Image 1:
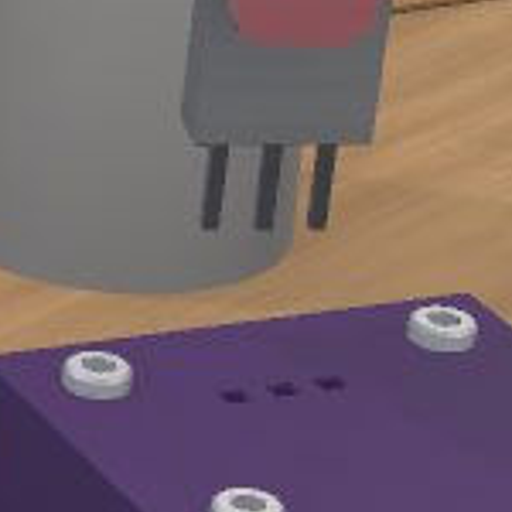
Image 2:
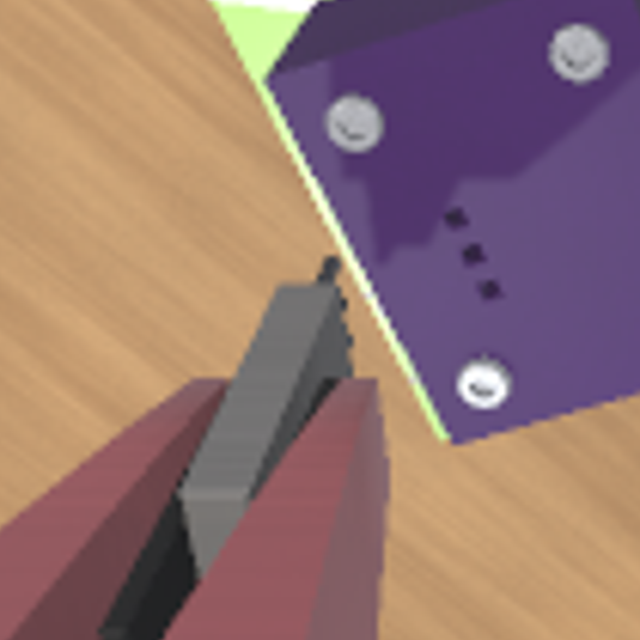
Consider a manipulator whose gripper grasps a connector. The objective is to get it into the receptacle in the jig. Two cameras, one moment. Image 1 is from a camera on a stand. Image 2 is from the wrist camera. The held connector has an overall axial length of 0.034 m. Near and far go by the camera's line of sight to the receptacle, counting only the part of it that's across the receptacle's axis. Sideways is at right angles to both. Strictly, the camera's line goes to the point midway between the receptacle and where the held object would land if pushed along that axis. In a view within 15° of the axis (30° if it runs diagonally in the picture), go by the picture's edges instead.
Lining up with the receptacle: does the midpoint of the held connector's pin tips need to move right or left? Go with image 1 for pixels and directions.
right

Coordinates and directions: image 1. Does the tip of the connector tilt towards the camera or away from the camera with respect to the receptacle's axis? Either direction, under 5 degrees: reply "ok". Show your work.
If it were straight, the connector would be seen about 66° from end-on
It's seen about 65° from end-on
Its rear end leans 66 - 65 = 1° towards the camera, so its tip points away from the camera
=> ok

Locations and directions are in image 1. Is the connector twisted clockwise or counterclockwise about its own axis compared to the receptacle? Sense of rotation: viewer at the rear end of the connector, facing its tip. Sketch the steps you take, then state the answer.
Across its tip, its midline runs from [201, 227] to [323, 227]
Matched to the receptacle, that would run from [207, 235] to [316, 218]
So it's rolled about 18° clockwise
=> clockwise

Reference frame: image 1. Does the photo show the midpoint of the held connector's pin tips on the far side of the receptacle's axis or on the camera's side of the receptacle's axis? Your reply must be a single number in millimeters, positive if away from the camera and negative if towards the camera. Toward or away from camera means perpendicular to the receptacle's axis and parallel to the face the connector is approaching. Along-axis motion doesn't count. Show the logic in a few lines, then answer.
Image 1: tip at [262, 227], receptacle at [282, 388]
Image 2: tip at [339, 300], receptacle at [473, 255]
Let g be the gap along the axis, d the offset away from image 1's camera, and s the offset to the right in image 1
s ≈ -2.9 mm
In image 1 it looks 10.3 mm out along the axis: 0.9 g + 0.44 d = 10.3
In image 2 it looks -8.7 mm across the axis (right is positive): -0.99 d - 0.12 s = -8.7
Solving: g = 7.0 mm, d = 9.1 mm
=> +9.1
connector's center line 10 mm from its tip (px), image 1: [280, 87]
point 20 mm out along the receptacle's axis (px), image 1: [329, 104]
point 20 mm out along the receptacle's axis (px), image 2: [428, 381]
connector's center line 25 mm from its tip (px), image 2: [262, 484]
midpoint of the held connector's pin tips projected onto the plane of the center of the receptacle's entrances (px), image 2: [358, 259]
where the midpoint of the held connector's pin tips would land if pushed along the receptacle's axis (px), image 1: [247, 322]

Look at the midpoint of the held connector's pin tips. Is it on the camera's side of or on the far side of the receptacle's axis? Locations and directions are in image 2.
far side
